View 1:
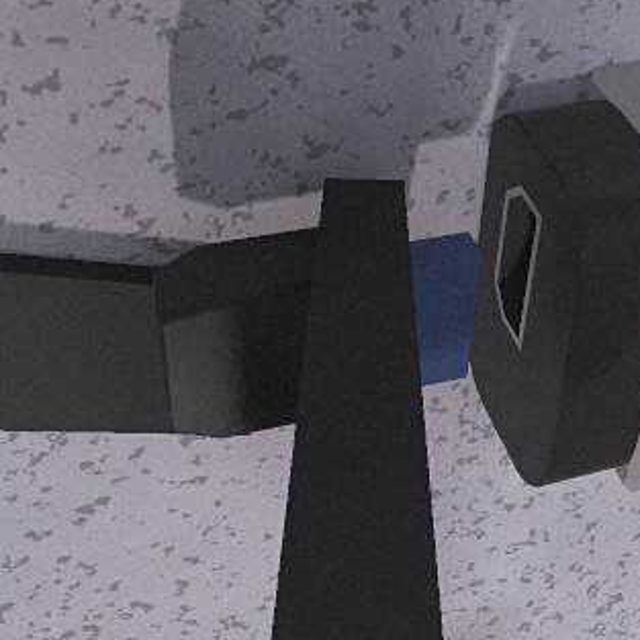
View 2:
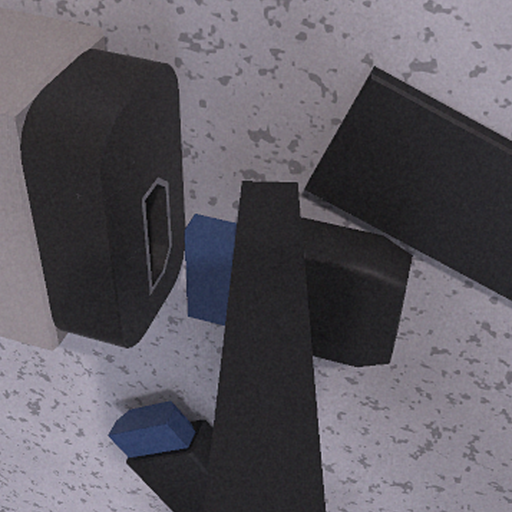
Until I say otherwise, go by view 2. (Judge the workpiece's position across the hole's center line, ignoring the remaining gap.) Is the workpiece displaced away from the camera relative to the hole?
No
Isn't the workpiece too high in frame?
No
